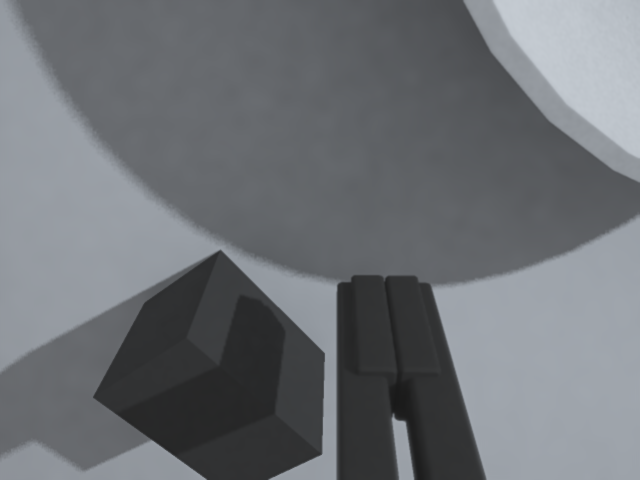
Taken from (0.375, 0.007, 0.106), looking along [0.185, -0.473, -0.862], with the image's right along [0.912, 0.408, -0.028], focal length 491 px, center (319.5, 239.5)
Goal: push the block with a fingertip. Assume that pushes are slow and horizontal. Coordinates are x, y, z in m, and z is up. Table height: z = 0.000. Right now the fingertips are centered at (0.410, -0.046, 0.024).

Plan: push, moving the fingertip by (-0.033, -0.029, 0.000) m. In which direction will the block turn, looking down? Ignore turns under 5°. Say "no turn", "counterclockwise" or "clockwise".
counterclockwise
